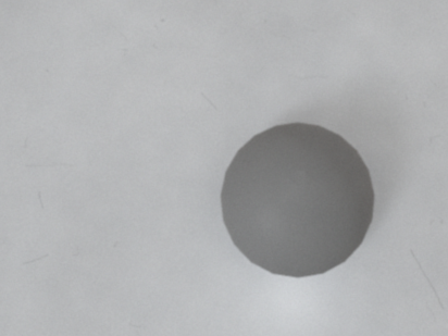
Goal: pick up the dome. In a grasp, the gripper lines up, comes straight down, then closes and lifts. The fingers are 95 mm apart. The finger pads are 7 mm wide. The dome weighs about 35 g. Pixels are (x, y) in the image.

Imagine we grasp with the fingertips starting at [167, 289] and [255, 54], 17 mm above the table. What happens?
The fingers miss it, and close on air.
